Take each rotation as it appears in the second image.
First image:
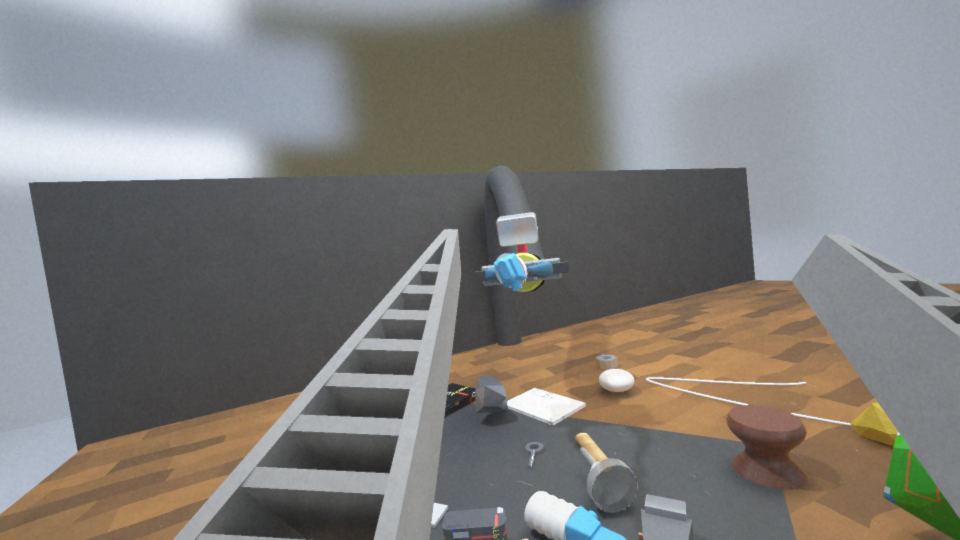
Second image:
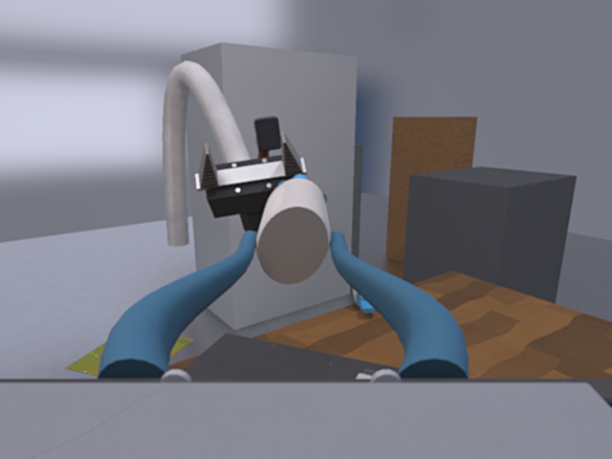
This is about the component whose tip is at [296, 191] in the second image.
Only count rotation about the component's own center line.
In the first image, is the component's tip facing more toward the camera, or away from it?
Toward
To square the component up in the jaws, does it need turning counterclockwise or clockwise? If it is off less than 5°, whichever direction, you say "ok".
Counterclockwise
